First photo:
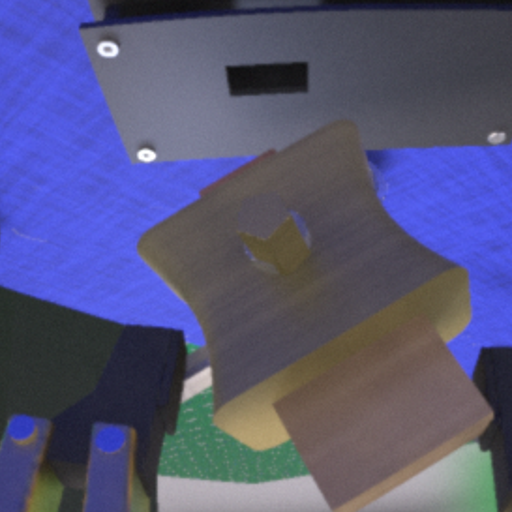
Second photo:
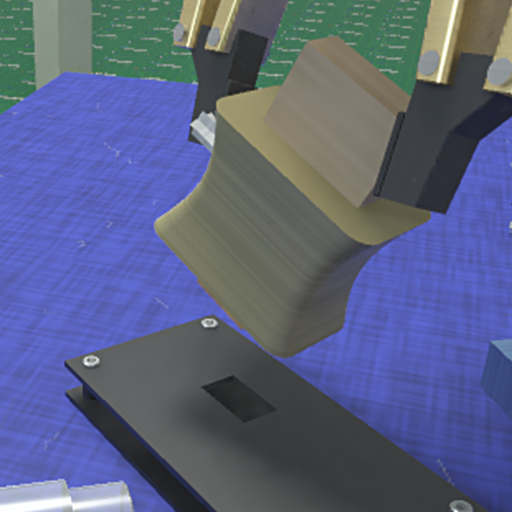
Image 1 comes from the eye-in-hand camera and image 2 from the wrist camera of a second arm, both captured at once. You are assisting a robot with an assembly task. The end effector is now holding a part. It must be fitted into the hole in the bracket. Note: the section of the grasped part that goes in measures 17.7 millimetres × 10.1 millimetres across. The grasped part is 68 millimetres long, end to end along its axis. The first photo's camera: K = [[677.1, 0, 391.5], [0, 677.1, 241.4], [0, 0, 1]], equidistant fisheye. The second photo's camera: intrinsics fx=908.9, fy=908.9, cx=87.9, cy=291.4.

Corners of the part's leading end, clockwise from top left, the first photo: [199, 190], [271, 148], [284, 174], [216, 214]
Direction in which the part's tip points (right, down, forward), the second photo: [-0.32, 0.66, 0.68]
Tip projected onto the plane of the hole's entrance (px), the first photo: [244, 82]
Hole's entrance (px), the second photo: [238, 398]
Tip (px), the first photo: [243, 182]
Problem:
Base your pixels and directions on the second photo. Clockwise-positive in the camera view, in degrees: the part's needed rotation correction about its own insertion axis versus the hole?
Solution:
12°
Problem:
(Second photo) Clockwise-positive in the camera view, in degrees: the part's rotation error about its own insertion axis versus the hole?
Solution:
-12°
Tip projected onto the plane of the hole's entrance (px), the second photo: [224, 388]
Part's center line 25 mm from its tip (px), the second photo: [276, 230]
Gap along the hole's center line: 26.8 mm
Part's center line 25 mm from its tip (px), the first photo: [296, 272]
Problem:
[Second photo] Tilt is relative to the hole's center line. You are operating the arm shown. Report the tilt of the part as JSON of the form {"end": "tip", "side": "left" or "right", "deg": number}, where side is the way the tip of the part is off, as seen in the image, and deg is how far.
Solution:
{"end": "tip", "side": "left", "deg": 22}
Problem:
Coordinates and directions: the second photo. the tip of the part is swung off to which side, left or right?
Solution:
left
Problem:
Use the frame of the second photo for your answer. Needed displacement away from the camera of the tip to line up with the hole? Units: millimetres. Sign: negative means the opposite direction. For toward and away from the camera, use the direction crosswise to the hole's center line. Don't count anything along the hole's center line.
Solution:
-3.9
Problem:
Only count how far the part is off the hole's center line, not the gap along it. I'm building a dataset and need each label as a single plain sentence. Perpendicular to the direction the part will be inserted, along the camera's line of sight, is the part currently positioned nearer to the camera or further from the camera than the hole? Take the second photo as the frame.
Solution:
It is positioned further from the camera.
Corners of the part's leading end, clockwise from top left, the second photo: [197, 282], [221, 272], [265, 318], [241, 329]
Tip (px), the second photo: [231, 300]
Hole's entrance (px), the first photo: [267, 79]
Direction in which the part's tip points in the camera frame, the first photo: [-0.51, -0.72, 0.47]
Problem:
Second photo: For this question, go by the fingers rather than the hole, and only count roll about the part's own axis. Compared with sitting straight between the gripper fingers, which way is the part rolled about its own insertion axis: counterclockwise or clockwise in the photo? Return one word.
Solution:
counterclockwise
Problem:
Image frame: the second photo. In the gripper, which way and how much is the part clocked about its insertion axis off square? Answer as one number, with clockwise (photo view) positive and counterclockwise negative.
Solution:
-16°
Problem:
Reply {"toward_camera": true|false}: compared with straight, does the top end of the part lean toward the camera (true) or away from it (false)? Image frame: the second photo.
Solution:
{"toward_camera": true}
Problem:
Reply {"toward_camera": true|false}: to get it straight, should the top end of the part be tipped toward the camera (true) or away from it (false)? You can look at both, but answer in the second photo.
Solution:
{"toward_camera": false}
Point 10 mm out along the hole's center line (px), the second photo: [241, 366]
